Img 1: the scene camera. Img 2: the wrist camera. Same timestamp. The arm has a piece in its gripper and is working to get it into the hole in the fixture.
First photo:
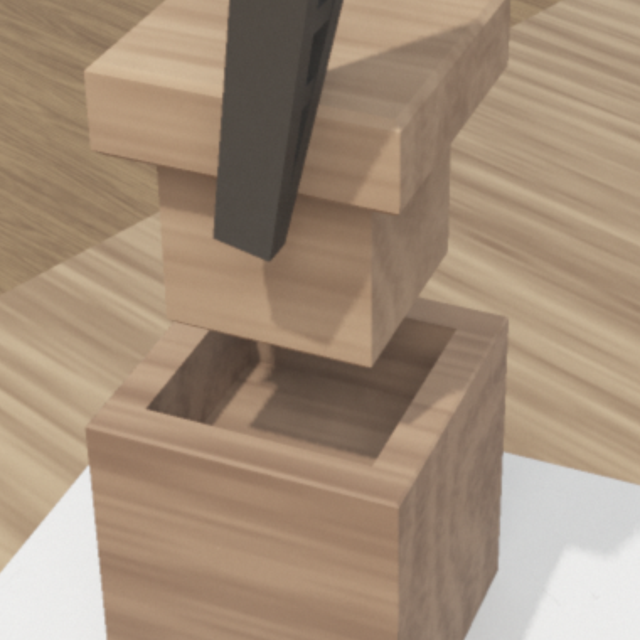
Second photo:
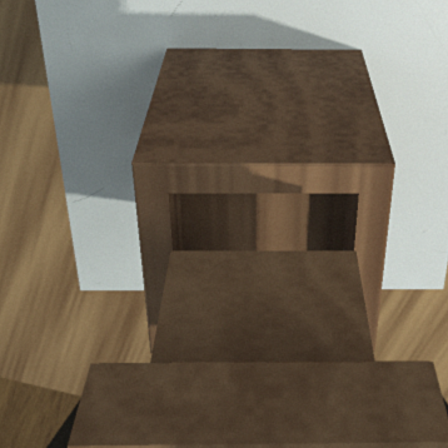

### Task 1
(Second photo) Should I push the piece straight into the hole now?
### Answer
Yes. It's lined up and straight, so guide it straight in.
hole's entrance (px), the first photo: (305, 367)
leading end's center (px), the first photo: (311, 291)
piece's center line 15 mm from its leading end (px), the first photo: (309, 196)
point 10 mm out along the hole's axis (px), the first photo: (304, 308)
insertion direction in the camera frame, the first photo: [0.00, 0.87, 0.50]
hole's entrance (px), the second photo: (263, 267)
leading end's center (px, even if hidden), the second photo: (263, 314)
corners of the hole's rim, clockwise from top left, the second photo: (168, 193), (358, 193), (347, 331), (178, 332)
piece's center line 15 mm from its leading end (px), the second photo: (263, 387)
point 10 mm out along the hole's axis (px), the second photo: (263, 306)
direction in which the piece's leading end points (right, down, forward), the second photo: [-0.03, -0.47, 0.88]
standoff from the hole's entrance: 13.1 mm
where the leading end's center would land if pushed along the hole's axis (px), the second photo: (263, 262)
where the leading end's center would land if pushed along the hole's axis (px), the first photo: (313, 369)
